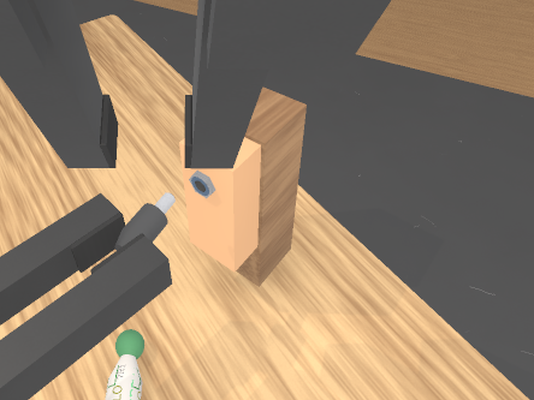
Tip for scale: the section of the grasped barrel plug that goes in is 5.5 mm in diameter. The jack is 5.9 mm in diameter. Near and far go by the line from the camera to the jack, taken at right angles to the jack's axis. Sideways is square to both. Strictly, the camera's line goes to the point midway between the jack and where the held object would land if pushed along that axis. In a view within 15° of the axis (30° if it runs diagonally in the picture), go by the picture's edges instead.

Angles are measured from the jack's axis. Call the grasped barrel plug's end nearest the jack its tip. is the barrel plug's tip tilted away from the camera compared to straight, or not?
yes
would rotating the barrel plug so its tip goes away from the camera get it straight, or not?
no
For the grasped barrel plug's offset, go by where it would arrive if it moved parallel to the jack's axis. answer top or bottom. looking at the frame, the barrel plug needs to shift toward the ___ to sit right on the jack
bottom
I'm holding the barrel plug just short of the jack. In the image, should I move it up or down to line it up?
down
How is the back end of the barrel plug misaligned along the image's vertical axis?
Tilted down
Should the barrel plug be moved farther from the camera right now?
No
